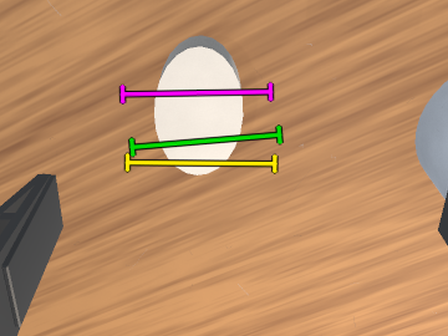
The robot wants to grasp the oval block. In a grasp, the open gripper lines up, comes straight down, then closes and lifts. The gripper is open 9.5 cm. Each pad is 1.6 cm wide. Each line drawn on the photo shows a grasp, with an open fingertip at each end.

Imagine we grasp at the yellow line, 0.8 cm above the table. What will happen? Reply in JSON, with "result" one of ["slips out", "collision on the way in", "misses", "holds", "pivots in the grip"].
{"result": "slips out"}
